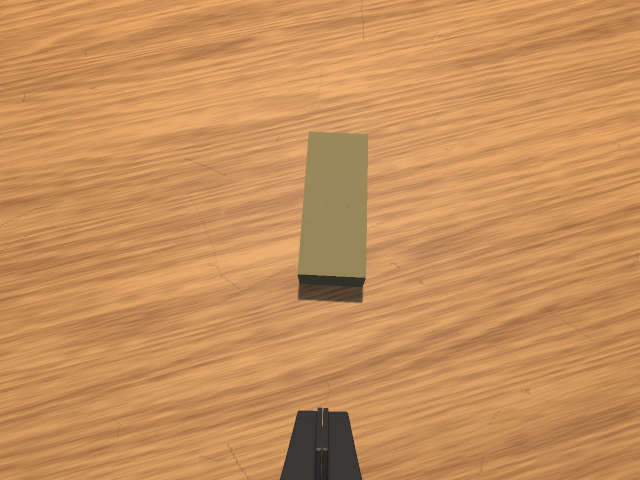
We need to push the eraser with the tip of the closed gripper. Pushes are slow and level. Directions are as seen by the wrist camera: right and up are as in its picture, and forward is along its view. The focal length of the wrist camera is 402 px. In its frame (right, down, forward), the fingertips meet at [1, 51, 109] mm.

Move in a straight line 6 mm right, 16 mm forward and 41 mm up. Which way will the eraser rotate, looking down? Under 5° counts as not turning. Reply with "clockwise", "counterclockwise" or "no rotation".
no rotation

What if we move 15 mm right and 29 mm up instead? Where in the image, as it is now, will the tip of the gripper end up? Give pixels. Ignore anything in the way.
[377, 321]
